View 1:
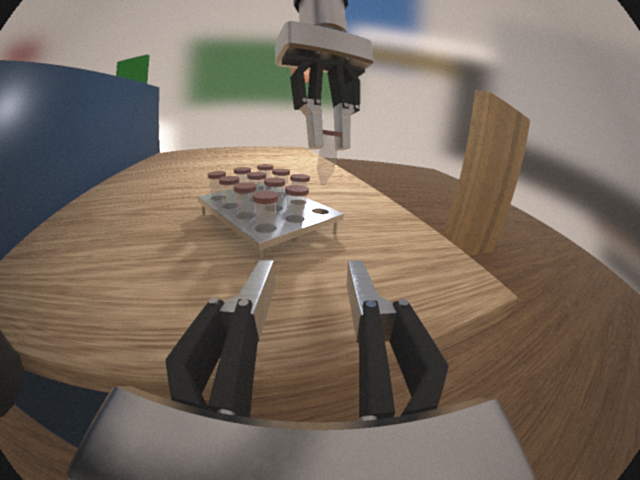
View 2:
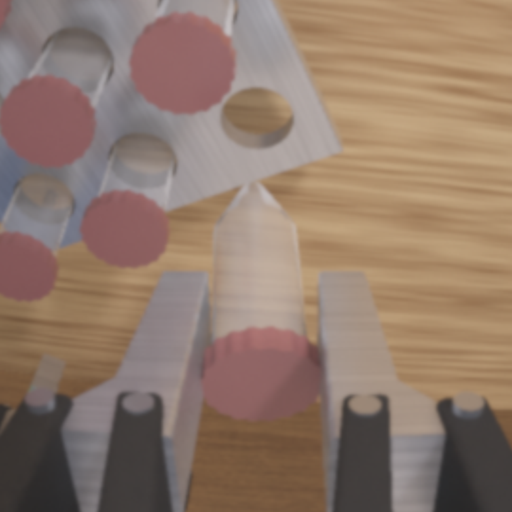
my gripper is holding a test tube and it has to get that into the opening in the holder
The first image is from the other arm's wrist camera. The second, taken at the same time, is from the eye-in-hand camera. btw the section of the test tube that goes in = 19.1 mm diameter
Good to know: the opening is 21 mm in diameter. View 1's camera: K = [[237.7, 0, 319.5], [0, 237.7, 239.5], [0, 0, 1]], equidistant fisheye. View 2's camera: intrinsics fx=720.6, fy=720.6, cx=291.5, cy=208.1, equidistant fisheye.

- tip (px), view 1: [322, 184]
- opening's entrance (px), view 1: [320, 211]
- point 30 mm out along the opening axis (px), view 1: [322, 186]
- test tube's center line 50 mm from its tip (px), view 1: [330, 140]
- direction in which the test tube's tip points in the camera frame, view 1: [-0.15, 0.88, 0.45]
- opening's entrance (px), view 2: [256, 119]
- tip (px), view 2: [252, 188]
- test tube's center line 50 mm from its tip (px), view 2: [260, 346]
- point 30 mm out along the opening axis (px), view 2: [253, 184]
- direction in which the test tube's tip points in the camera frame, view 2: [-0.07, -0.64, 0.76]
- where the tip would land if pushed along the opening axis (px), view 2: [256, 119]
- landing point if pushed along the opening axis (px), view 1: [320, 211]
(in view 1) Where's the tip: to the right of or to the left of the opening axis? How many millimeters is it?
0 mm
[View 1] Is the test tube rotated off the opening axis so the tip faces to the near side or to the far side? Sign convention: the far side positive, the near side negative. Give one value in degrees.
-1
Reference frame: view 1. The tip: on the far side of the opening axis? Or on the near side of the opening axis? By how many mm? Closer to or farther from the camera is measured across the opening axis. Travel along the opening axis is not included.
0 mm
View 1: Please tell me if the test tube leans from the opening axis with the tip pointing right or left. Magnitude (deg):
left, 3°
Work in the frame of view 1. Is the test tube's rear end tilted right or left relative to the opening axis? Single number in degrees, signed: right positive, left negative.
+3
